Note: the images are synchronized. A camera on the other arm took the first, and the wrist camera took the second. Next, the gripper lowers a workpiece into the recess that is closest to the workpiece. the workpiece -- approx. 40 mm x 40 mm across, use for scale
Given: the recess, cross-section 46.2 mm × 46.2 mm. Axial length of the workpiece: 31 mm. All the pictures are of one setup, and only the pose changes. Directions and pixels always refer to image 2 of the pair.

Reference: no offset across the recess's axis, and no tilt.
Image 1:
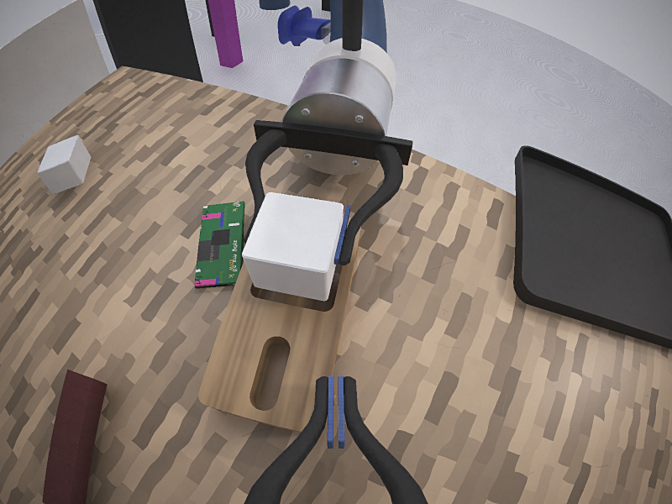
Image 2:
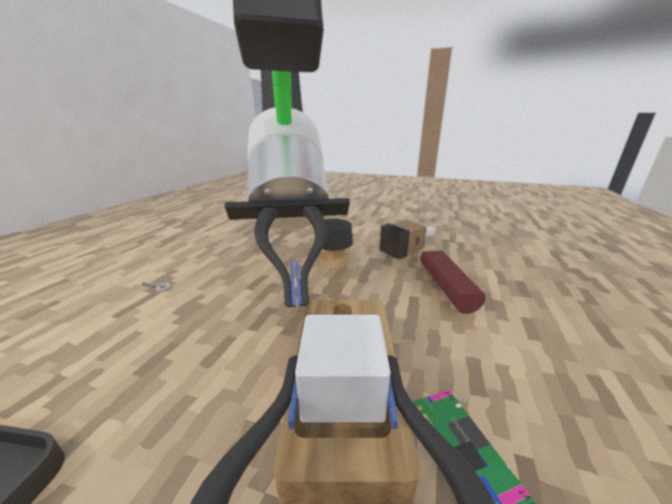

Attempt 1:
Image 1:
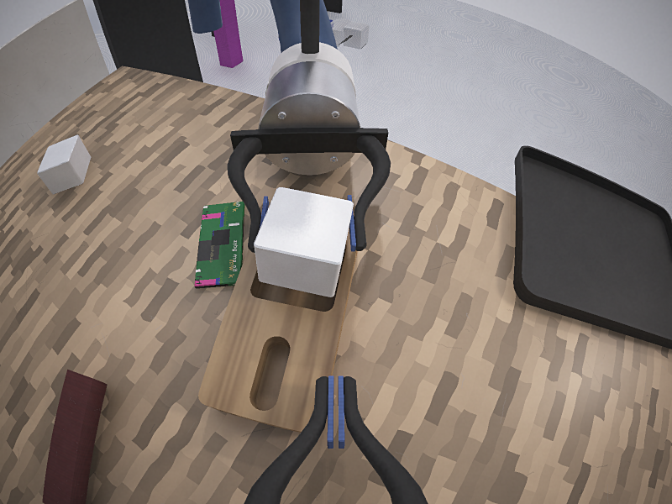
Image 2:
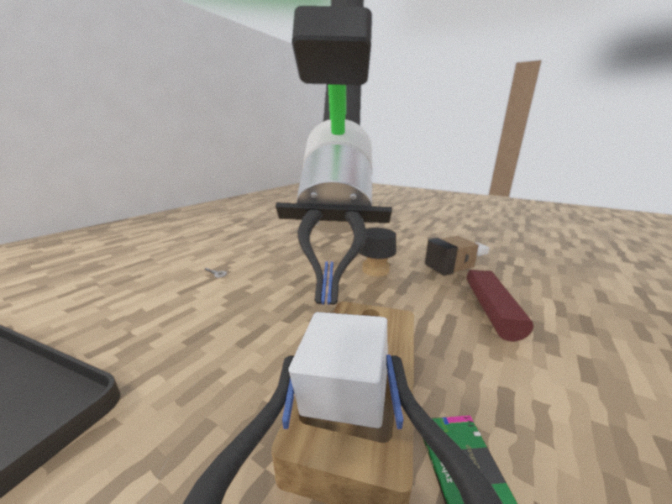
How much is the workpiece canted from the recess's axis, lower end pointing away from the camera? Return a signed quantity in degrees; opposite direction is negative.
4
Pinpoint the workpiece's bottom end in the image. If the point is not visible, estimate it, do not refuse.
(347, 385)

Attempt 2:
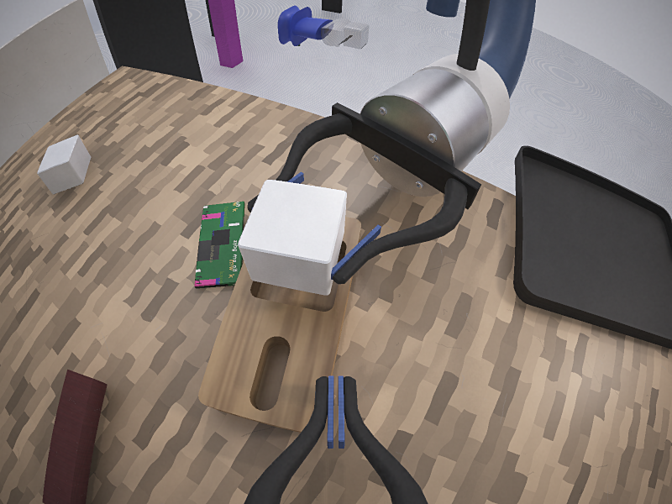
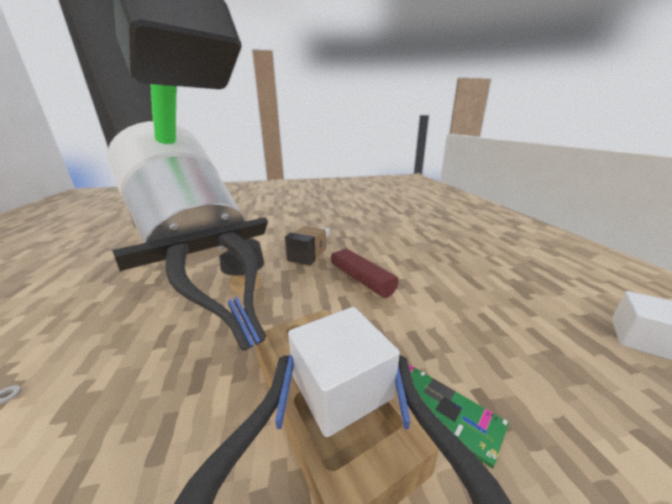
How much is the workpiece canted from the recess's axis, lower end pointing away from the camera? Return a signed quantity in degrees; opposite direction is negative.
0
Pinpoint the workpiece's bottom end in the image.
(341, 385)
